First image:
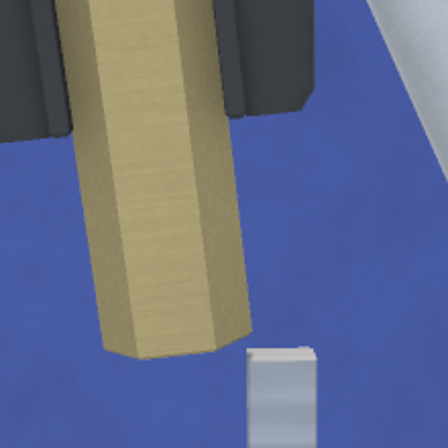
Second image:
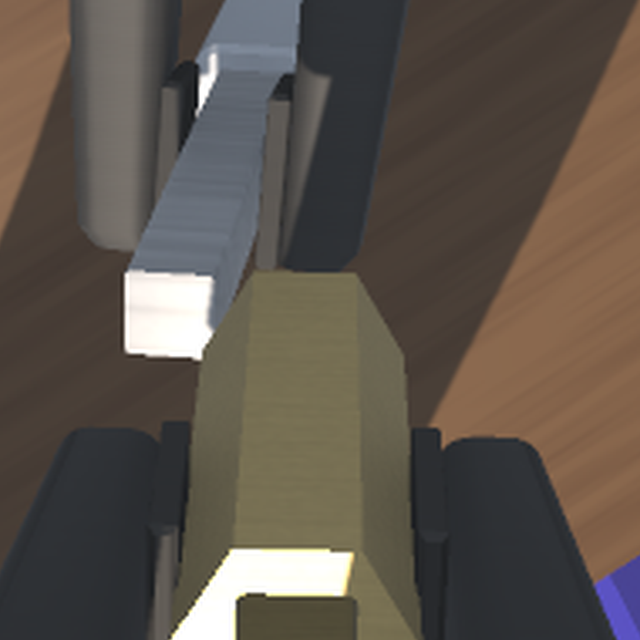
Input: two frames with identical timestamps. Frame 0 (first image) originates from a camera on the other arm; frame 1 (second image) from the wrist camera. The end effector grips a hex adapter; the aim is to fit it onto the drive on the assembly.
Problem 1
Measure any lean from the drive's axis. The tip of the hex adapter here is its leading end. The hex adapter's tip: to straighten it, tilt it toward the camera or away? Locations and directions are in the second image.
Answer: Toward, by 2.4°.
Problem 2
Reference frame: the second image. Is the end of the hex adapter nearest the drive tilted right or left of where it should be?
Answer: left
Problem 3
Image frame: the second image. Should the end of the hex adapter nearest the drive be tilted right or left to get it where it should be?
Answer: right
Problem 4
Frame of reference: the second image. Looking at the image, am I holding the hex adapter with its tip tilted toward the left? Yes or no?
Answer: Yes
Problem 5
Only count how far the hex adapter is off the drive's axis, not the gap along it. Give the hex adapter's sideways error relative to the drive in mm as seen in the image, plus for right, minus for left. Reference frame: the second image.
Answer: +9.7 mm
